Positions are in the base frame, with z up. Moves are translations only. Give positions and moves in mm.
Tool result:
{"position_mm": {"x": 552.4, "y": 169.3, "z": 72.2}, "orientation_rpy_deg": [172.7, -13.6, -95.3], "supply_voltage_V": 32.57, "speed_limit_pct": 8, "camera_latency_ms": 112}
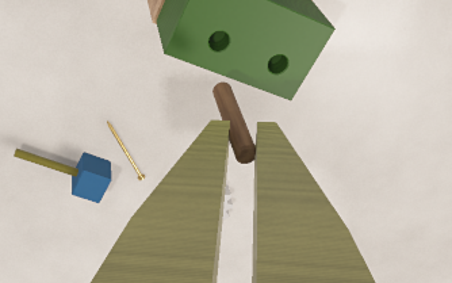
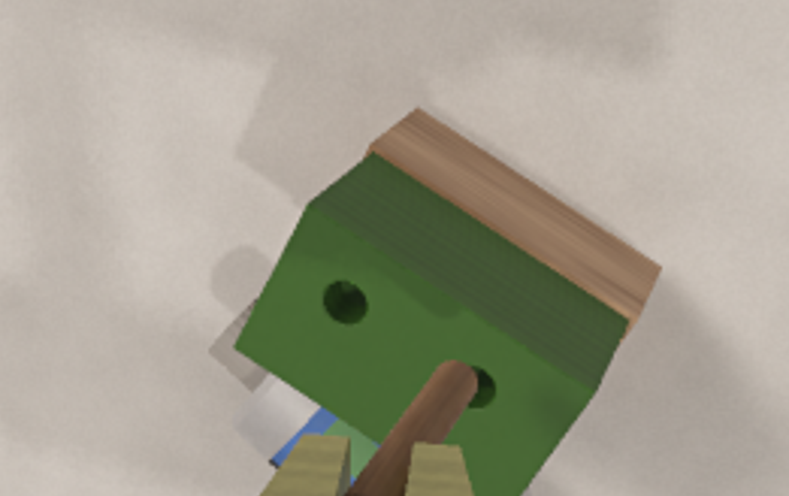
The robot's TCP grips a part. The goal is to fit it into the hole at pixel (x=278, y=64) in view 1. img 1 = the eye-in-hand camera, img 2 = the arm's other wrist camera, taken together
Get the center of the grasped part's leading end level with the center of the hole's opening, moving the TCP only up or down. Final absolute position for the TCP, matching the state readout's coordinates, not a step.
{"x": 552.4, "y": 169.3, "z": 56.1}

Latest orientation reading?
[172.7, -13.6, -95.3]

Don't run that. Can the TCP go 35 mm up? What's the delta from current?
{"x": 0.0, "y": 0.0, "z": 35.0}
